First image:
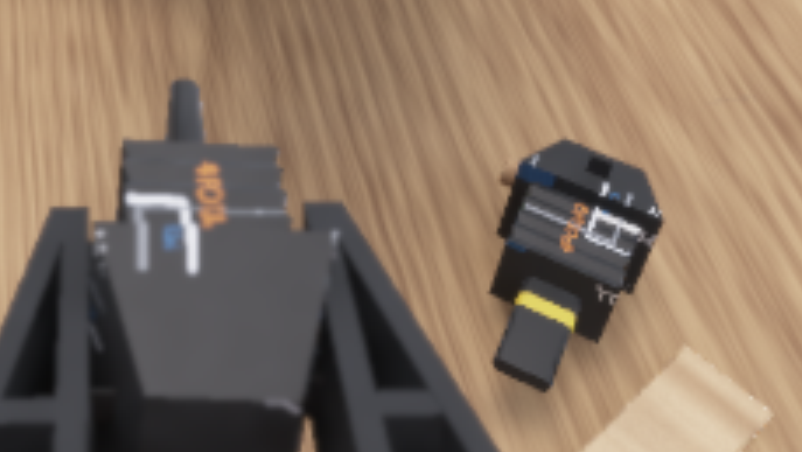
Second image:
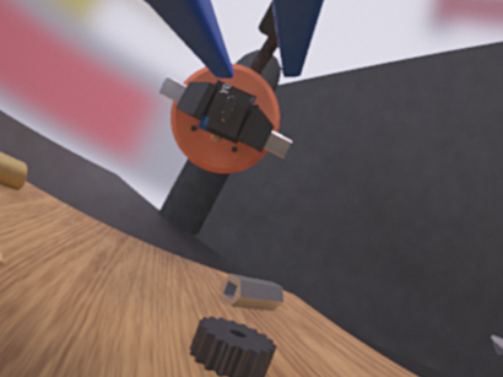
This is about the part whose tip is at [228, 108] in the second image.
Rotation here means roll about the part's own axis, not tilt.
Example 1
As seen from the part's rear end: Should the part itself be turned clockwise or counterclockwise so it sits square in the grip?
Counterclockwise

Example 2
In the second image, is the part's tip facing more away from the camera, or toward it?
Toward

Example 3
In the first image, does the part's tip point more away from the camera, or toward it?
Away
